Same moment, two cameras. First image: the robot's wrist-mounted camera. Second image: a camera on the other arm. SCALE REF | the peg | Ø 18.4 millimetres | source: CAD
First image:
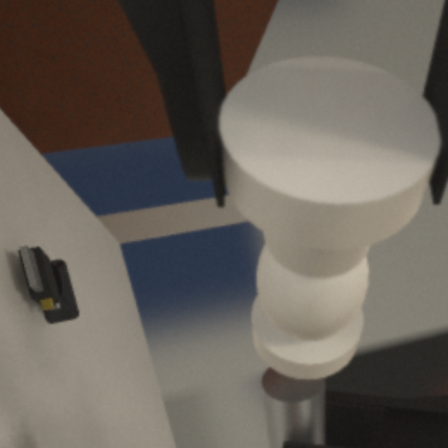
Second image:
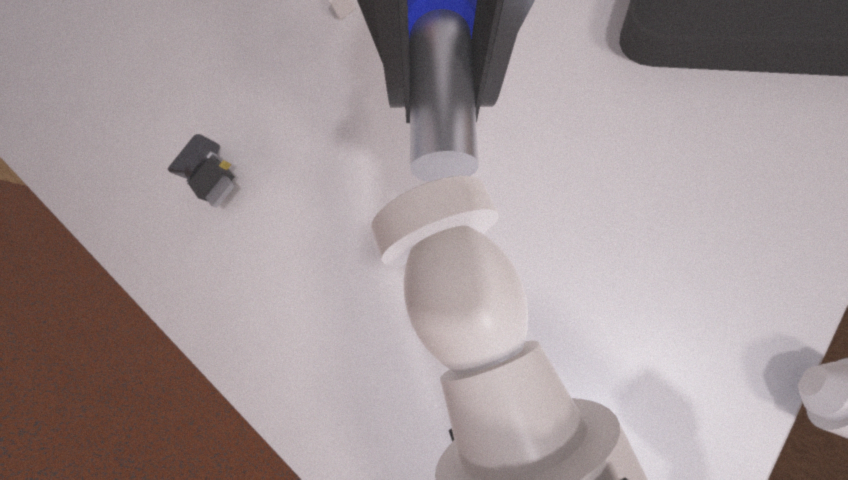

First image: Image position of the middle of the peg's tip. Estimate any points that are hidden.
(293, 379)
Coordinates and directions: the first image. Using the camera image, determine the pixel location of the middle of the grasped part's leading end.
(305, 333)
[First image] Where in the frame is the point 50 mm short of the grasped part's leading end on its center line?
(323, 182)
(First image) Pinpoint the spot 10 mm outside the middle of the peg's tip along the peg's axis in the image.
(291, 353)
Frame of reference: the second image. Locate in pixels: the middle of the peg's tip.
(444, 168)
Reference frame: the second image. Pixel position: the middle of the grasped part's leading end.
(428, 210)
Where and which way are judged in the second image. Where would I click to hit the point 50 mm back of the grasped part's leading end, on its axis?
(516, 428)
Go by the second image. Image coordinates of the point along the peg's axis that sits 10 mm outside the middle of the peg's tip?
(445, 203)
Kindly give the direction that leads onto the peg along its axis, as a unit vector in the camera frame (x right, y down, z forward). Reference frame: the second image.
[-0.02, -0.98, 0.20]
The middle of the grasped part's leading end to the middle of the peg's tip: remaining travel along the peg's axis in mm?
13 mm
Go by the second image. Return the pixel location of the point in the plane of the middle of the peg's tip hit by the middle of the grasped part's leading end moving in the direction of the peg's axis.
(427, 161)
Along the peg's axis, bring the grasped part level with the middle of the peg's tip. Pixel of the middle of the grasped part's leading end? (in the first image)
(306, 368)
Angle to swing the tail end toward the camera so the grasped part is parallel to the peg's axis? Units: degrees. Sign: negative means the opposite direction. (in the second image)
-3.8
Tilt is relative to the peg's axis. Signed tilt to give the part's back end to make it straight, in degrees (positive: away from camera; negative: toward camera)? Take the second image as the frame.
+3.8°
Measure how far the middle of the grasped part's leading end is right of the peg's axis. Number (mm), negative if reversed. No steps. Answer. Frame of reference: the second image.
-4
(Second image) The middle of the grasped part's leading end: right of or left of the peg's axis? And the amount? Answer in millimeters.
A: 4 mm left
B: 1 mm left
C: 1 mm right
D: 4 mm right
A
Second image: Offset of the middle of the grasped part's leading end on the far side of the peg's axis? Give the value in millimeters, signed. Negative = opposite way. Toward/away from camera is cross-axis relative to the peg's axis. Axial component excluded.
-4
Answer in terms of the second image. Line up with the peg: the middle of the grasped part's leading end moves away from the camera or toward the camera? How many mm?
away, 4 mm
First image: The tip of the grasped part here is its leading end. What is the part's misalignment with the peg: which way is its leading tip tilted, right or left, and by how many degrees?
Left, 4.5 degrees
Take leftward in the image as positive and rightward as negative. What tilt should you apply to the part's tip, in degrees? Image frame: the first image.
-4.5°
